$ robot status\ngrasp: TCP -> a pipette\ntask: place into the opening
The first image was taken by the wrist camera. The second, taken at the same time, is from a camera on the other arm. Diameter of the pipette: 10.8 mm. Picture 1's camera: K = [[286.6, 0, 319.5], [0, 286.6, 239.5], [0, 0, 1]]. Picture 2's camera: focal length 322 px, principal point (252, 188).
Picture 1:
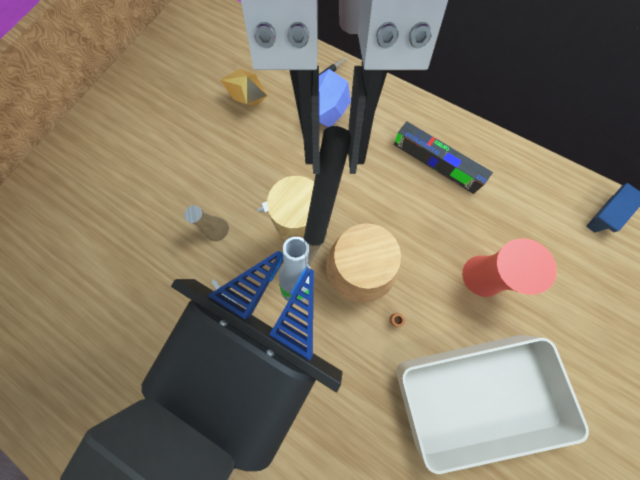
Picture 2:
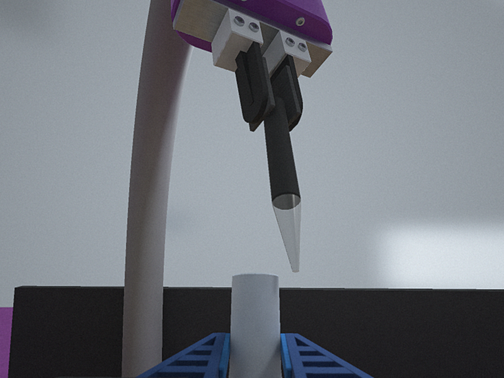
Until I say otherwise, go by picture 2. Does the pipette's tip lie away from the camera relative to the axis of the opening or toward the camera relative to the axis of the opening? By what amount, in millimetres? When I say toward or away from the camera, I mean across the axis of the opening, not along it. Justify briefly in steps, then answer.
Picture 2: tip at (295, 271), opening at (255, 275)
Picture 1: tip at (306, 269), opening at (295, 248)
Let g be the gap along the axis, d the offset away from picture 2's camera, and s the offset to the right in picture 2
s ≈ 13.3 mm
In picture 2 it looks 1.5 mm out along the axis: 0.99 g - 0.13 d + 0.01 s = 1.5
In picture 1 it looks -12.5 mm out along the axis: 0.42 g + 0.74 d - 0.52 s = -12.5
Solving: g = 0.4 mm, d = -7.8 mm
Final answer: Toward, 7.8 mm

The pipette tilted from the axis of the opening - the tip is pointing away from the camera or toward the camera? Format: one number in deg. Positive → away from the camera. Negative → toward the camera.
-16

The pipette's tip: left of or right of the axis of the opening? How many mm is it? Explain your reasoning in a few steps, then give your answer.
Tip at (295, 271), opening at (255, 275)
Gap along the axis ≈ 0.4 mm
Pushed straight in, it lands at (295, 272)
Its miss has a component of 40.6 px right
Scale that way ≈ 3.05 px/mm
Offset = 40.6 / 3.05 = 13.3 mm
Final answer: Right, 13.3 mm
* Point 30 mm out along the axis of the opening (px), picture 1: (296, 223)
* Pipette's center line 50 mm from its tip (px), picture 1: (321, 204)
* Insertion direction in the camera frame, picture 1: [-0.08, 0.45, 0.89]
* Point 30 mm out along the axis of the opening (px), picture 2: (255, 194)
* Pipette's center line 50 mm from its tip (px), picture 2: (280, 157)
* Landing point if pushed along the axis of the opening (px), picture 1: (306, 269)

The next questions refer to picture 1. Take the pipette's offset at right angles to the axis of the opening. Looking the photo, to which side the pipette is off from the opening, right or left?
Right

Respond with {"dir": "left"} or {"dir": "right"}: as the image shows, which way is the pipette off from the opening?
{"dir": "right"}
